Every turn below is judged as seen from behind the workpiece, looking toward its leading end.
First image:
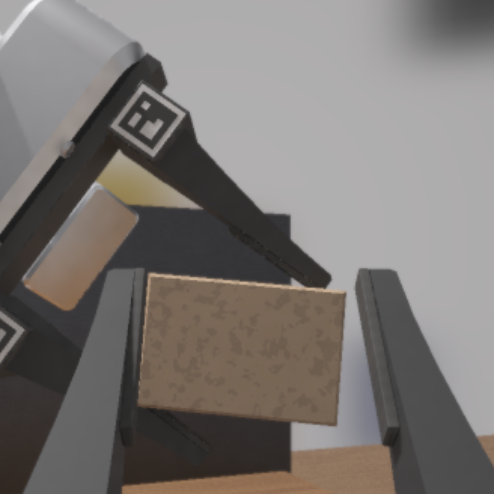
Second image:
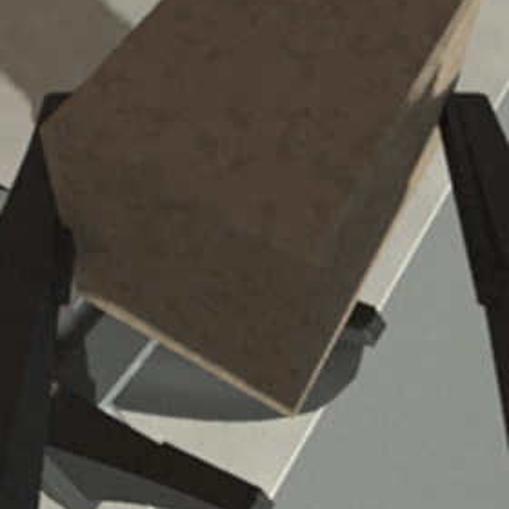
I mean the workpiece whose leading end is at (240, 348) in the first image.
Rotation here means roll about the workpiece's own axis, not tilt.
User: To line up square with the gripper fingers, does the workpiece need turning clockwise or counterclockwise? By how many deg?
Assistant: Counterclockwise, 31 degrees
